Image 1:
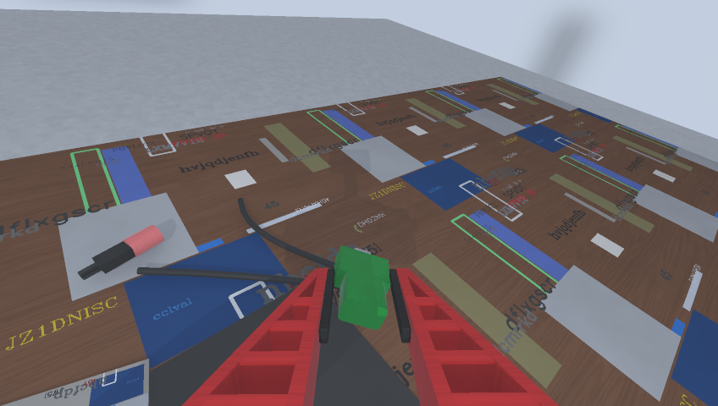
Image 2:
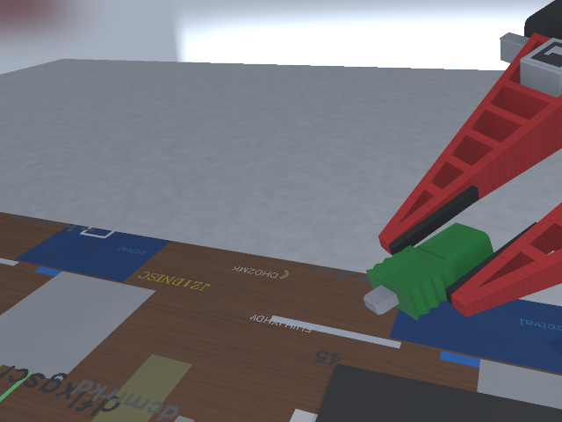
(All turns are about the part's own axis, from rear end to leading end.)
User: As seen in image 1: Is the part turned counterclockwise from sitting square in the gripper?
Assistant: No
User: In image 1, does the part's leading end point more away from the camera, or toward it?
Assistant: Away
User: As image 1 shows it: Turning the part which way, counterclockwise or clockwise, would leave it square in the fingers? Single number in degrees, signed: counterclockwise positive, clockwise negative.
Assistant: 19
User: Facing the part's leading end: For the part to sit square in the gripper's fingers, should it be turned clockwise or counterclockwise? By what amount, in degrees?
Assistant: 19 degrees clockwise
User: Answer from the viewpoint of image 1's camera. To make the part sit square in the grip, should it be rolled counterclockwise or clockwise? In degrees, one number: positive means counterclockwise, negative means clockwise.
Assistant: 19
